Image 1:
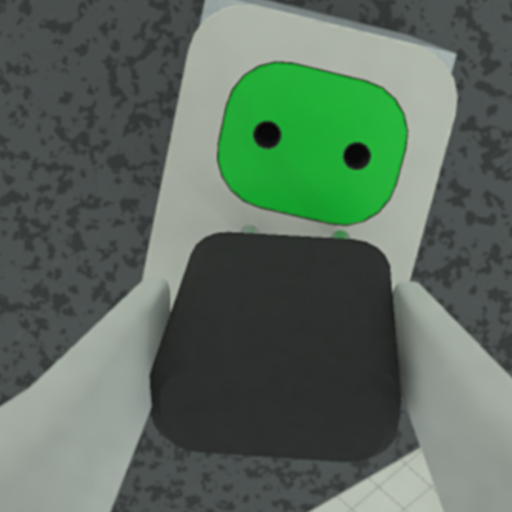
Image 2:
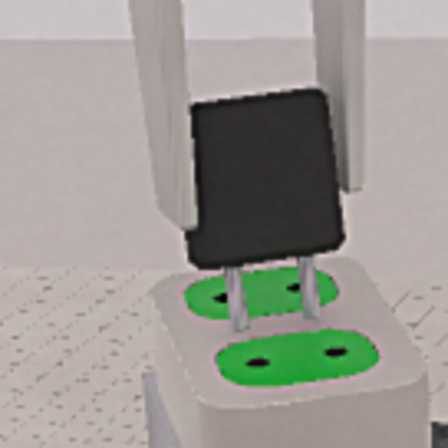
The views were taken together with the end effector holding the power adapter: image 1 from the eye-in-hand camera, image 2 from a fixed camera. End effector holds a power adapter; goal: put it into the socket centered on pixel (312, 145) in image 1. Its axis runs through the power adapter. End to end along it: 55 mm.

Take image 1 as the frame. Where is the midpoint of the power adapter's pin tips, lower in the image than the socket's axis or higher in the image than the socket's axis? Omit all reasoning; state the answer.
Lower
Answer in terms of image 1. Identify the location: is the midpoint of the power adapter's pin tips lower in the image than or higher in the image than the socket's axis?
Lower
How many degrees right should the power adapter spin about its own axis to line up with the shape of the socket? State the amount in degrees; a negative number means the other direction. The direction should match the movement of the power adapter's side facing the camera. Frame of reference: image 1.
11
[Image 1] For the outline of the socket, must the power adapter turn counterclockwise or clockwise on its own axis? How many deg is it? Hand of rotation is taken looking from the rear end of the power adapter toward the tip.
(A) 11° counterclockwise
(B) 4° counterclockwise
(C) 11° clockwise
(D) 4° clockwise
C
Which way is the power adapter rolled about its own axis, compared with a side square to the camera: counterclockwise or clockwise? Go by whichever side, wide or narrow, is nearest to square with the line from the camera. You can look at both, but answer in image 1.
Counterclockwise
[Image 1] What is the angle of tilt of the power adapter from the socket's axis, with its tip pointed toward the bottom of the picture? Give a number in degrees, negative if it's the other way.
-18
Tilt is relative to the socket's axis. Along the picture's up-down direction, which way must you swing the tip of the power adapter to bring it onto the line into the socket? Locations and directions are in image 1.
Downward
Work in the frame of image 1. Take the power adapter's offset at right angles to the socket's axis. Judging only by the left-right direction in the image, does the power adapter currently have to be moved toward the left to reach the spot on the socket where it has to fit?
No
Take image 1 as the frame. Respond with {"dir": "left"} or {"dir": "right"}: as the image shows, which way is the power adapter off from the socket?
{"dir": "left"}
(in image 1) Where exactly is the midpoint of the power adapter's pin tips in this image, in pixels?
(295, 235)
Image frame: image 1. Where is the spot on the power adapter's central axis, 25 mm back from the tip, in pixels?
(286, 303)
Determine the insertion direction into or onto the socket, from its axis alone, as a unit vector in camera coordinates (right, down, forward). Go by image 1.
[0.00, -0.21, 0.98]
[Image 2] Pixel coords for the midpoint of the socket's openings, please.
(297, 357)
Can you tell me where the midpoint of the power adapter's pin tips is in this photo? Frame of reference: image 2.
(277, 324)
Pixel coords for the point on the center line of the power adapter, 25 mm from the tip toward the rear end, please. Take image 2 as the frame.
(263, 221)
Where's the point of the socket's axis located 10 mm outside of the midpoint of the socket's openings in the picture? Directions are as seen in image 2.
(294, 318)
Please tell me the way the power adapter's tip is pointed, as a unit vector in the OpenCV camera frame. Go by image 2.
[0.13, 0.97, 0.20]
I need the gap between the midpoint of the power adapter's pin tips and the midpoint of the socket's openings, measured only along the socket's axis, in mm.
1.2
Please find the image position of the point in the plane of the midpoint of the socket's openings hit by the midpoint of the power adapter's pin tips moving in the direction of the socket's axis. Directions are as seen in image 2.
(277, 328)
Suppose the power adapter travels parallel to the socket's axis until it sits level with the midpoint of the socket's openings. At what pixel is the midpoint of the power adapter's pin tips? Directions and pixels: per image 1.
(295, 234)
